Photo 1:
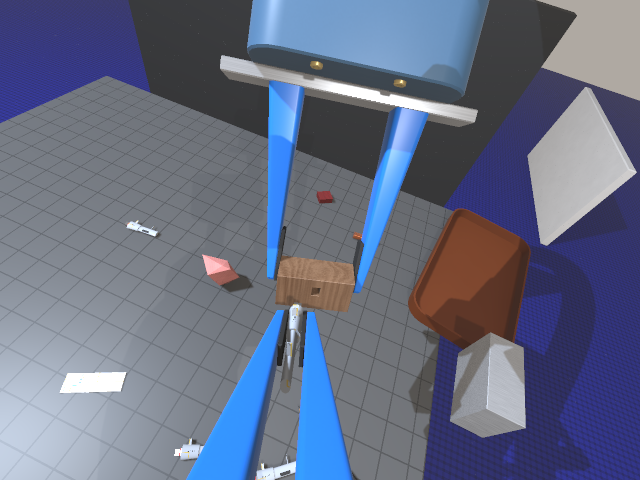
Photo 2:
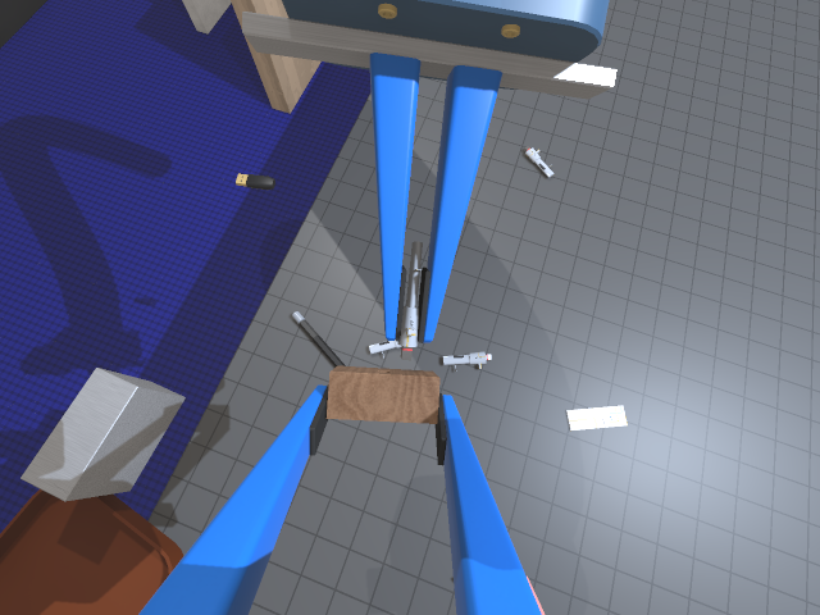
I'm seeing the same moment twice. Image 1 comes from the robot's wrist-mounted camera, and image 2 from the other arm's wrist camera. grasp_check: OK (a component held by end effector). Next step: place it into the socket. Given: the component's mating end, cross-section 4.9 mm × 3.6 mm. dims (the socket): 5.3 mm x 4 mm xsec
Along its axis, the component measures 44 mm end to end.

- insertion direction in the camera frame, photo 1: [0.02, -0.57, 0.82]
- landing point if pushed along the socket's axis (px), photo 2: [405, 370]
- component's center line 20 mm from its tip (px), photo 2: [411, 306]
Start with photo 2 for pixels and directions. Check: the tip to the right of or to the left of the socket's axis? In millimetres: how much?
7.8 mm right
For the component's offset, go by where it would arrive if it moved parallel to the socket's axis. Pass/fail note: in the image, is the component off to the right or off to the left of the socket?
Off to the right
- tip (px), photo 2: [405, 359]
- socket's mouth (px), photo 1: [315, 291]
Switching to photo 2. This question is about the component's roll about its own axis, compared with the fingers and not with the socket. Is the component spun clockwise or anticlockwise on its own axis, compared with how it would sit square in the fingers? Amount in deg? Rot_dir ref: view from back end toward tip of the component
Hard to tell from this view: probably between 19 deg clockwise and 14 deg anticlockwise. I'd look again from closer, or from another side.
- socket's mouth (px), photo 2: [383, 371]
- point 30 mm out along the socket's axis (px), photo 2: [389, 289]
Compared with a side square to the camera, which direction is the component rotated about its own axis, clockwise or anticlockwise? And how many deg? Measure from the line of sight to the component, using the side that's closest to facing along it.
Unclear from this view: somewhere between 21 deg clockwise and 25 deg anticlockwise. A closer look or another angle would help.
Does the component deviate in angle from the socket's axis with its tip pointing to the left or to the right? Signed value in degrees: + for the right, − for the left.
-2
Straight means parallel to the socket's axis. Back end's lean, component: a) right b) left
a
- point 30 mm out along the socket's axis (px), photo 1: [313, 342]
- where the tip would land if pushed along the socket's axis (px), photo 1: [298, 299]
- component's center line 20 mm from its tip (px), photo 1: [292, 336]
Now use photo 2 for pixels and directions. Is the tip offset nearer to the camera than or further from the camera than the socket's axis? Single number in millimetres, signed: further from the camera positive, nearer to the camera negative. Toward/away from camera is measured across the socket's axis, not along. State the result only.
7.1
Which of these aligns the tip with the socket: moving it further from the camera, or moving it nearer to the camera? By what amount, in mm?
7.1 mm nearer
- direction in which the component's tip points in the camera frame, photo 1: [0.04, -0.48, 0.87]
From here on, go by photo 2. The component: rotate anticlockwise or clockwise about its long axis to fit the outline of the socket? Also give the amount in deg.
Unclear from this view: probably between 25 deg clockwise and 7 deg anticlockwise. A closer look or another angle would help.
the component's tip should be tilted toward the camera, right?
yes
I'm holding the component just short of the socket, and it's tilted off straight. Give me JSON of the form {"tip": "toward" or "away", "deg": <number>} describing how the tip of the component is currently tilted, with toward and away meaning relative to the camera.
{"tip": "away", "deg": 5}
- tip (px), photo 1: [297, 306]
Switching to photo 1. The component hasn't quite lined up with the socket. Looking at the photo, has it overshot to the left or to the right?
It has overshot to the left.
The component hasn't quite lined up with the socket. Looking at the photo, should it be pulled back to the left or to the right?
It should be pulled back to the right.
